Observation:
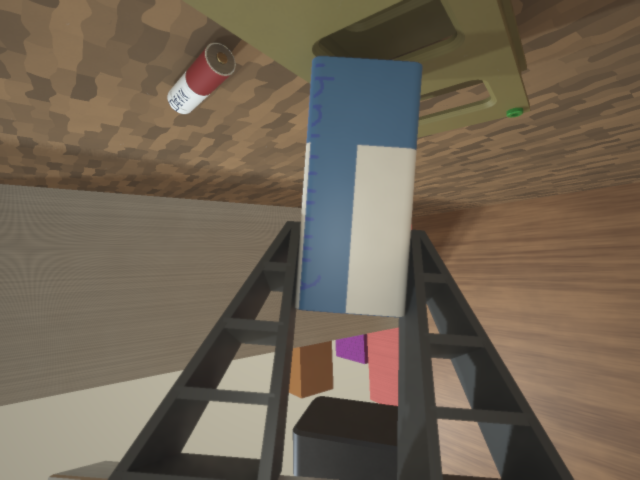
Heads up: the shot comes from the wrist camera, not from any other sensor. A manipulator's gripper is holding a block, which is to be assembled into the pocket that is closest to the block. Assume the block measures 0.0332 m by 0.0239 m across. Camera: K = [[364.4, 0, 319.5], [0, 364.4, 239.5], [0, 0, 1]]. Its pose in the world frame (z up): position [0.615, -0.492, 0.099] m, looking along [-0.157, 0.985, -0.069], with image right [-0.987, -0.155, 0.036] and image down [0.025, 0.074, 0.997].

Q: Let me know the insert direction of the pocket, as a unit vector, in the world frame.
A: [0.00, 0.00, -1.00]
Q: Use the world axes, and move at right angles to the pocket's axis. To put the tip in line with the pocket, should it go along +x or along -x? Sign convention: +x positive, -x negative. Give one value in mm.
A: -4
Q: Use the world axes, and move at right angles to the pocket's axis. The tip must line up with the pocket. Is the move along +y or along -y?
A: -y
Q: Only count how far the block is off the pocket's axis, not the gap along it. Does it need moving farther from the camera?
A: No.
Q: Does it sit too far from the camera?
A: Yes.
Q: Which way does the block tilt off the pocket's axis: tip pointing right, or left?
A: right
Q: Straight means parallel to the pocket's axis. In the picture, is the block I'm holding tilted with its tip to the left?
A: No
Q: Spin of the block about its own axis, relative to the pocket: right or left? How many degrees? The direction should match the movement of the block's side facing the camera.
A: 34 degrees right
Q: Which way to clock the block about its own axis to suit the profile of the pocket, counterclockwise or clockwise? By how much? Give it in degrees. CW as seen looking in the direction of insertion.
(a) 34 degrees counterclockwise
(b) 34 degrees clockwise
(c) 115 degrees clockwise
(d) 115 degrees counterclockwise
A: a
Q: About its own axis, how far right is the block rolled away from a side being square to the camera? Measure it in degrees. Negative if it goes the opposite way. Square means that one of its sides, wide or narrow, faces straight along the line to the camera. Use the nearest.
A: 4
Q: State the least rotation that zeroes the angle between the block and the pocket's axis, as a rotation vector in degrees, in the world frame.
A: [5, -5, 0]
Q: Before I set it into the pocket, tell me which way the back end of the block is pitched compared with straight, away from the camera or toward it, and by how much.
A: Away from the camera by 3°
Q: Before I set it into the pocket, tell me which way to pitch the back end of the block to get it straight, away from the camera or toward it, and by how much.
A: Toward the camera by 3°
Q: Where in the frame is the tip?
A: [364, 76]
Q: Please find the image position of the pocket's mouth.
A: [387, 46]
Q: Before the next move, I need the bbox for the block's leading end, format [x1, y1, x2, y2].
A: [311, 54, 425, 94]
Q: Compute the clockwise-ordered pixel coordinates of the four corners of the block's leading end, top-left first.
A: [311, 54], [425, 61], [407, 94], [314, 88]
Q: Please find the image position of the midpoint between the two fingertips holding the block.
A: [353, 236]
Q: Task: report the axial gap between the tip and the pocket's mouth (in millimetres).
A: 4
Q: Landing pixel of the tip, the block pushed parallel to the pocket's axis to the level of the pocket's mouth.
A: [363, 66]
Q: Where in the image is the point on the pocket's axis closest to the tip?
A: [387, 57]
